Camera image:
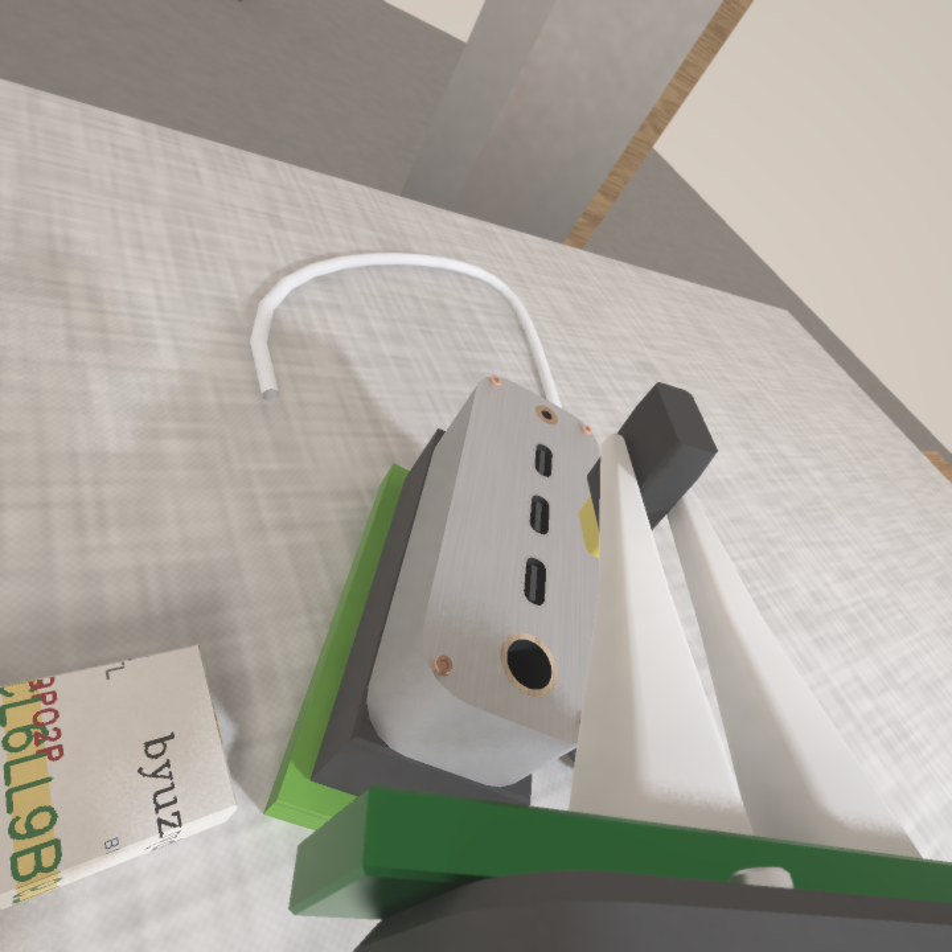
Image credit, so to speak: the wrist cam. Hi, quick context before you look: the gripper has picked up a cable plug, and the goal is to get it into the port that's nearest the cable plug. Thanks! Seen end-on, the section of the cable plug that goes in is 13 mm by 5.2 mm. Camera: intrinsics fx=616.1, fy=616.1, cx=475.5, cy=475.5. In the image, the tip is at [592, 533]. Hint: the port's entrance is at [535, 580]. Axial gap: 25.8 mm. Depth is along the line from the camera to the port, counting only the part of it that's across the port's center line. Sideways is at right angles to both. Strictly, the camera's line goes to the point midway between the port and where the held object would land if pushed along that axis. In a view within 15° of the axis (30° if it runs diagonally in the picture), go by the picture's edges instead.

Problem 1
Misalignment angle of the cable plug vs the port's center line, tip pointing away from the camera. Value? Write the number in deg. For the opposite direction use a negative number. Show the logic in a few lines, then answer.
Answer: Tip at [592, 533]
30 mm back along its center line: [675, 429]
If it were straight, that would be at [693, 439]
The difference has a component of 4.3 px toward the camera
At about 2.42 px/mm, that's 4.3 / 2.42 = 1.8 mm
Its tail end leans asin(1.8 / 30) = 3° that way, so its tip points away from the camera
=> 3
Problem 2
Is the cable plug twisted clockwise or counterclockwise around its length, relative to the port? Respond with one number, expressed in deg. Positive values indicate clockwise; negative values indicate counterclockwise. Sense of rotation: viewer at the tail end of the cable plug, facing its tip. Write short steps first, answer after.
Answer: Across its tip, its midline runs from [581, 530] to [603, 535]
Matched to the port, that would run from [581, 529] to [603, 537]
So it's rolled about 10° counterclockwise
=> -10
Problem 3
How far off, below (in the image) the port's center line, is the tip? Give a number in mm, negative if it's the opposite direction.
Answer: 1.0
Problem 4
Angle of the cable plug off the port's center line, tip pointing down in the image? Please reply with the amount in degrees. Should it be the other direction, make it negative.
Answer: 7
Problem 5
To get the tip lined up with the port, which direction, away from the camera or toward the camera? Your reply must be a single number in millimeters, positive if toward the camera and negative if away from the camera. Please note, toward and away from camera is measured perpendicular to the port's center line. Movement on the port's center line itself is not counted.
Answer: -5.2
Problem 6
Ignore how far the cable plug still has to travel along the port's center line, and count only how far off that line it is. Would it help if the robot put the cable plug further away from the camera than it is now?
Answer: Yes
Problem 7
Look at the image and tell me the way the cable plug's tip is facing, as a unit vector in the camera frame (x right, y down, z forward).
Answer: [-0.36, 0.67, 0.65]
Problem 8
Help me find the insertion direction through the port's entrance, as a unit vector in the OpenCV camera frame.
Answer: [-0.47, 0.61, 0.63]
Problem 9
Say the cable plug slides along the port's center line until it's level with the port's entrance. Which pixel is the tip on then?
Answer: [527, 594]
